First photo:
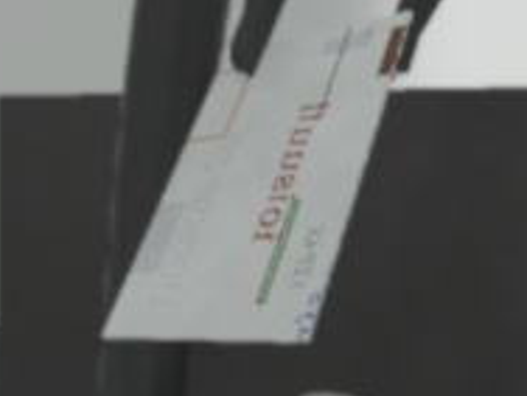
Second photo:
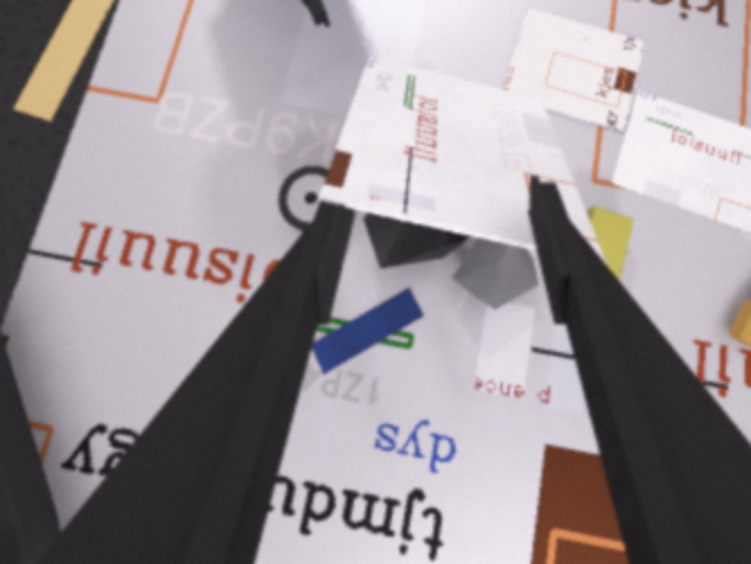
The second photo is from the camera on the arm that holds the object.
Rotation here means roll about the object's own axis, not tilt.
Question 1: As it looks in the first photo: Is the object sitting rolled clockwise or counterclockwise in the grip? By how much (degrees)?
counterclockwise, 15°
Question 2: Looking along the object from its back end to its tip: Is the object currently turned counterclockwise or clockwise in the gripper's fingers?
clockwise
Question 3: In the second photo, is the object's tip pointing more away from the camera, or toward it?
away
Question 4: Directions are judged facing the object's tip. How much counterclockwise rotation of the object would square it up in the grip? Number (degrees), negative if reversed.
-15
